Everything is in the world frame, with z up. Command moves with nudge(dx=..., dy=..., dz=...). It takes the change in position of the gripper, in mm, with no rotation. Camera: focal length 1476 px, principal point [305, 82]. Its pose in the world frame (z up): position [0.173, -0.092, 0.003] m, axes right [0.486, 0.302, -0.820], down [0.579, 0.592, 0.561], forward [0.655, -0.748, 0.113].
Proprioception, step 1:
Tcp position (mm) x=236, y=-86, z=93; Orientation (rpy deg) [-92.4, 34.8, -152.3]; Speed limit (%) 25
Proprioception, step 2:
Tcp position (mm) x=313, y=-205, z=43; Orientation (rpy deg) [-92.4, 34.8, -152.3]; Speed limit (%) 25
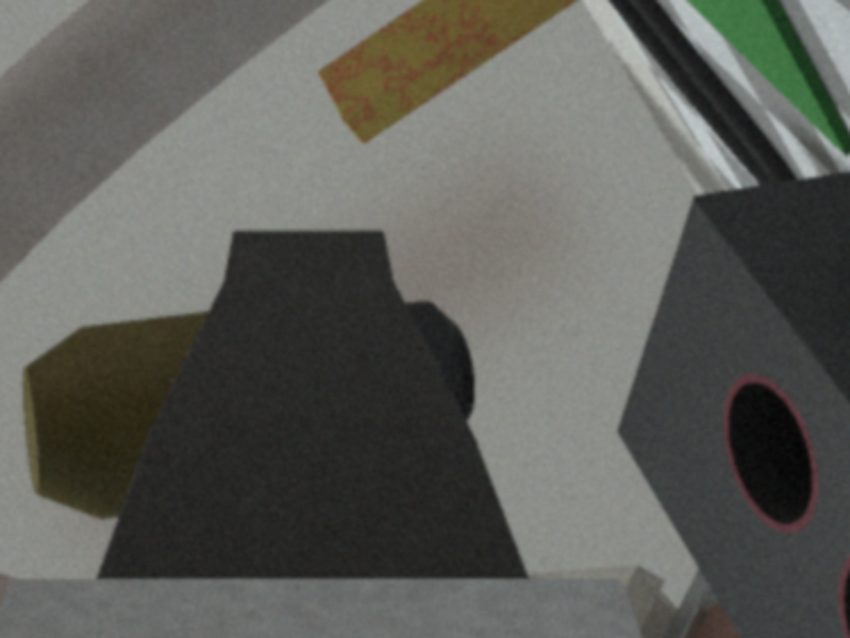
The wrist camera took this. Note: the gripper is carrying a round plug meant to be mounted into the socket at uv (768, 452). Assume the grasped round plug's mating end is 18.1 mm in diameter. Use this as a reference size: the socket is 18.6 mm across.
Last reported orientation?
[-92.4, 34.8, -152.3]
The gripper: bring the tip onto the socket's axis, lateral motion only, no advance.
nudge(dx=11, dy=12, dz=8)
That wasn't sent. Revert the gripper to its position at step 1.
nudge(dx=-77, dy=119, dz=50)
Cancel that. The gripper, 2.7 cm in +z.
nudge(dx=0, dy=0, dz=27)
